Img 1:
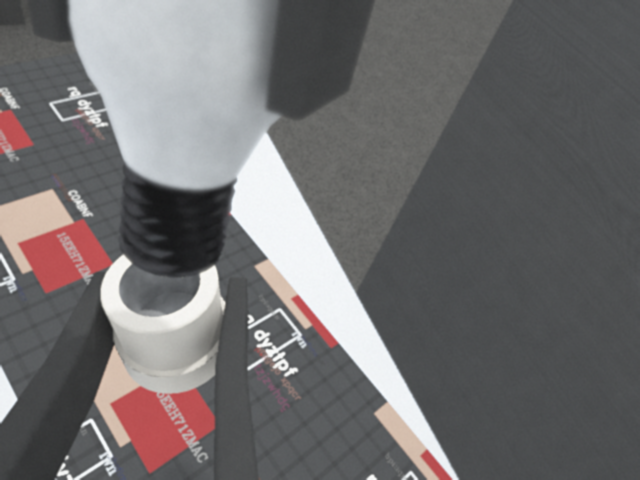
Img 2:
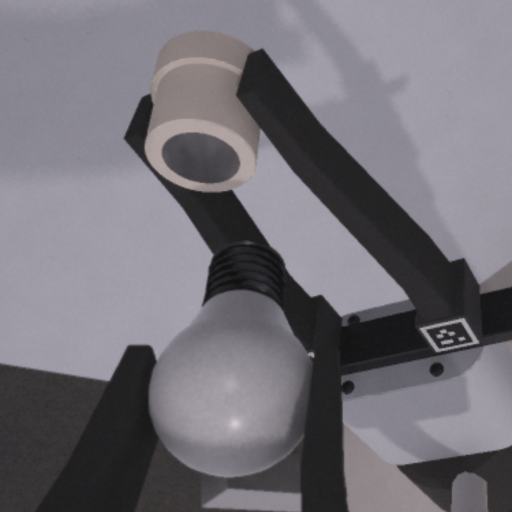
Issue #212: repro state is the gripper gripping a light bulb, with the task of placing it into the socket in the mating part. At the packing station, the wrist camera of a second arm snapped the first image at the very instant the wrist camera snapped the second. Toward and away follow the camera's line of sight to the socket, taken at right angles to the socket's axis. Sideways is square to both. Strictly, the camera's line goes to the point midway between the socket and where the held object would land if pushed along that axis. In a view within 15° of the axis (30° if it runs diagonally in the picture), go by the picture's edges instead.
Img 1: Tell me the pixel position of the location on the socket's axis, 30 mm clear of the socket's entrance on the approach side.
[131, 184]
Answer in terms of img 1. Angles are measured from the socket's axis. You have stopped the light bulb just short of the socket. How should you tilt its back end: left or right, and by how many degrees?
Left, 16°
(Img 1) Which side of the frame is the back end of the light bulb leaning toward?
Right
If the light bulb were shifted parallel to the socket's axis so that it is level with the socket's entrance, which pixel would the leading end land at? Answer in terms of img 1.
[191, 326]
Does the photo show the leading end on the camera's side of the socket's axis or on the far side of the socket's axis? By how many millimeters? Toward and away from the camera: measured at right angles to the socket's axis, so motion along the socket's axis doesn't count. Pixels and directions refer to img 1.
camera's side, 13.1 mm
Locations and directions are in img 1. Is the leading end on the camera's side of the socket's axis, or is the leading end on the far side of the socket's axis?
camera's side
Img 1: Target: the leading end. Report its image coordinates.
[172, 246]
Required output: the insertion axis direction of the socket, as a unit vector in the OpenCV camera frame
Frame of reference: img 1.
[-0.08, 0.64, 0.76]
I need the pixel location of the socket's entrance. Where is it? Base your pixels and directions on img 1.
[160, 282]
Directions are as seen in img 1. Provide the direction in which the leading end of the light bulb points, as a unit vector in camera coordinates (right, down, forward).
[-0.26, 0.79, 0.56]
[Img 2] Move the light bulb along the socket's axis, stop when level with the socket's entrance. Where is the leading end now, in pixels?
[258, 175]
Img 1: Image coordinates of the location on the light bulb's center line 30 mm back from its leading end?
[194, 72]
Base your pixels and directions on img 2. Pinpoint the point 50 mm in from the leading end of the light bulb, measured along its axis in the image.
[228, 459]
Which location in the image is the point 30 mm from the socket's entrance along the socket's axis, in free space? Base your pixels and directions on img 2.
[183, 267]
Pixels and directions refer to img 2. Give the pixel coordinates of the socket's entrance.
[201, 159]
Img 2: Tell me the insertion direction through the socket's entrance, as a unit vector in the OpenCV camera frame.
[-0.03, -0.86, 0.51]
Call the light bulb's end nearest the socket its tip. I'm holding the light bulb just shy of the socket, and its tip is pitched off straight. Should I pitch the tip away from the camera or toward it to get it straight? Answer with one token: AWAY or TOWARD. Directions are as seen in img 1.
AWAY
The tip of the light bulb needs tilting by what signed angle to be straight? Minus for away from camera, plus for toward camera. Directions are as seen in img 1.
-9°
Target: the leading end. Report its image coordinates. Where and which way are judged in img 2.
[248, 267]
